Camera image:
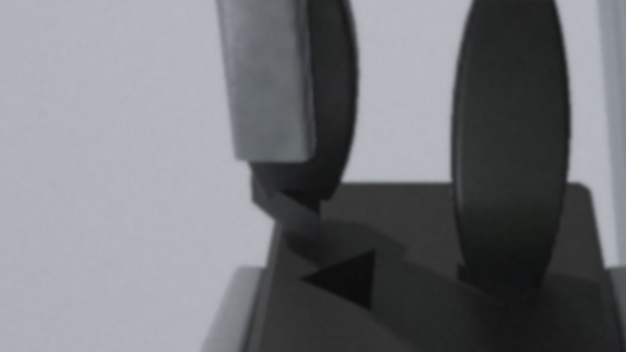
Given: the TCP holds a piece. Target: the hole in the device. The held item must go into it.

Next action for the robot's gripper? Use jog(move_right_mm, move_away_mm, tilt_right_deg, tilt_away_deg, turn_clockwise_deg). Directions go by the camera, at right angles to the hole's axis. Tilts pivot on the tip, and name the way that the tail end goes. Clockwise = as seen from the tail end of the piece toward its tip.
jog(6.8, -11.8, -2, 20, 1)
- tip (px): (299, 221)
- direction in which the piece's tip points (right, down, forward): [-0.08, 0.69, 0.71]
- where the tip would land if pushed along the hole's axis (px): (299, 228)
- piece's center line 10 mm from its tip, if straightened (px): (295, 169)
